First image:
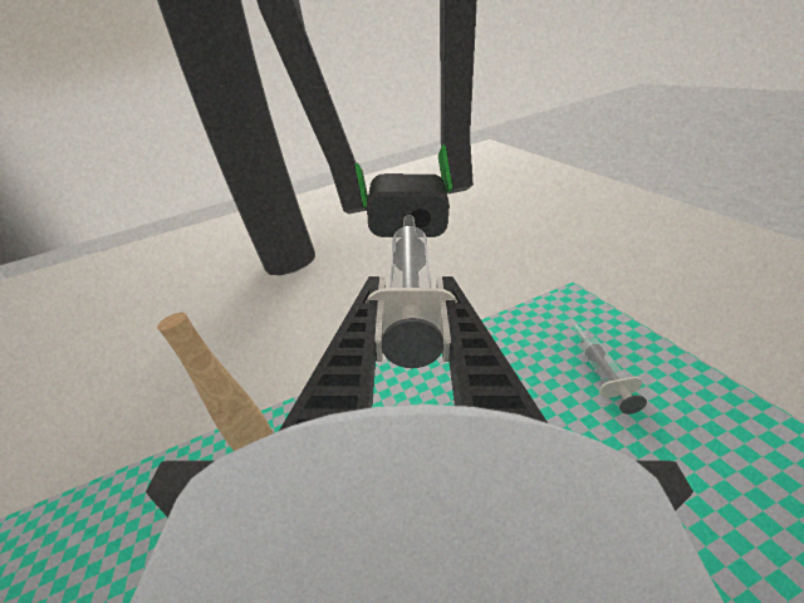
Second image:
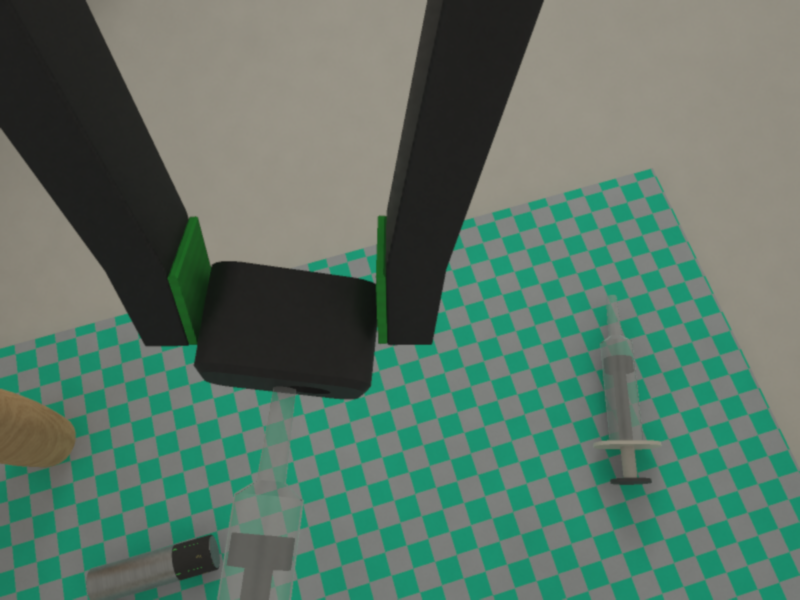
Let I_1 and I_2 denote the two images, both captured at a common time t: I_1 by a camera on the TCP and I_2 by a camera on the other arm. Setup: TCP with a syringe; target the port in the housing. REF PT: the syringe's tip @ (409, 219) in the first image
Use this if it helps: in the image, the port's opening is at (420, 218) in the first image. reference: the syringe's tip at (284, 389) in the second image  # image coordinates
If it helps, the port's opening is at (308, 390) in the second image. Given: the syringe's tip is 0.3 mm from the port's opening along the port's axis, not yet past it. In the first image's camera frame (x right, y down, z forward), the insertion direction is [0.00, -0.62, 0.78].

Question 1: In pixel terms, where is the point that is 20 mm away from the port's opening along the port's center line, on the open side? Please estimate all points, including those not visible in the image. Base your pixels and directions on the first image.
(422, 241)
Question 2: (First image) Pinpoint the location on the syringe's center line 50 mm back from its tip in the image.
(410, 279)
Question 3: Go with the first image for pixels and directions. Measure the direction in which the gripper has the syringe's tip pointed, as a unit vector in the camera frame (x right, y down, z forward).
[0.00, -0.58, 0.82]
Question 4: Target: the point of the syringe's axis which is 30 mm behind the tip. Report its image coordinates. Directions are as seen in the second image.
(263, 538)
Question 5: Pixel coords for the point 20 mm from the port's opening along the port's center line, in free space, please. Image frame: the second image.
(296, 487)
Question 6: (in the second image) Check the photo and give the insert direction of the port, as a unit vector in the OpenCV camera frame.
[0.09, -0.95, 0.28]
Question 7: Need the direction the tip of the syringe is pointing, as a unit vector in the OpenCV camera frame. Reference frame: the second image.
[0.08, -0.94, 0.34]
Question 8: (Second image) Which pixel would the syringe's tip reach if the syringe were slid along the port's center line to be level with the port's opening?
(284, 387)
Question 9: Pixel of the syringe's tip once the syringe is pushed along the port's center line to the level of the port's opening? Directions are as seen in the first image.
(409, 219)
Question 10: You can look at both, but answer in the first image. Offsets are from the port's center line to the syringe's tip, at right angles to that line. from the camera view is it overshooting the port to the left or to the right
to the left
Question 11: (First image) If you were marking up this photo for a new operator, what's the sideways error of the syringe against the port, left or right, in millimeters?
Left, 5.0 mm
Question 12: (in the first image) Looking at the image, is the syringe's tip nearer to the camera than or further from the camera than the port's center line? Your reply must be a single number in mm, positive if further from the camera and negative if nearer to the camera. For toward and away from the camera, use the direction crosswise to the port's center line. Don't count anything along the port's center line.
0.0
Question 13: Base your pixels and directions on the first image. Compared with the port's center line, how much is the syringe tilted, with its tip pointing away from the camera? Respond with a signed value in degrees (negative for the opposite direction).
+3
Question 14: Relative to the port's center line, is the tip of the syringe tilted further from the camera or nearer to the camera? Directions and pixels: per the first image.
Further
